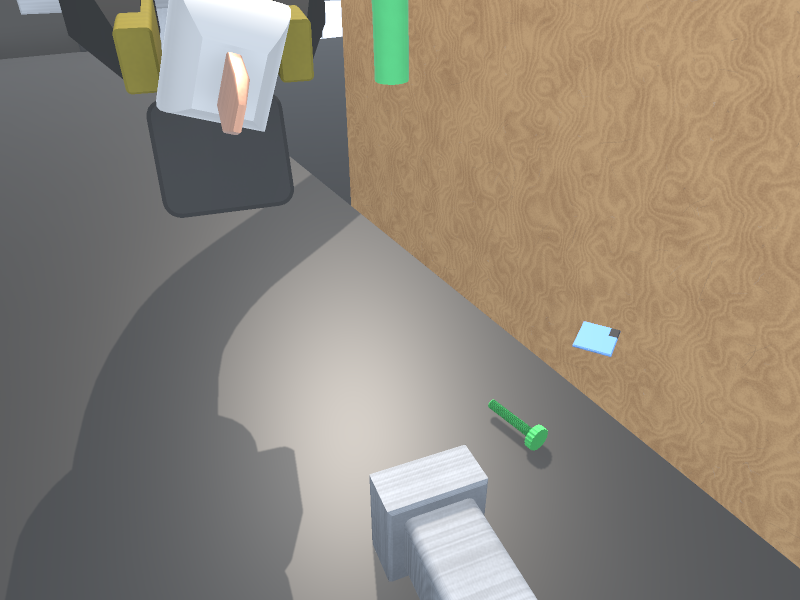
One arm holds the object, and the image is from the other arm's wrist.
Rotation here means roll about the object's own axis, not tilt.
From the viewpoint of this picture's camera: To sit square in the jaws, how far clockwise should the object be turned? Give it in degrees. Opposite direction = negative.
-18
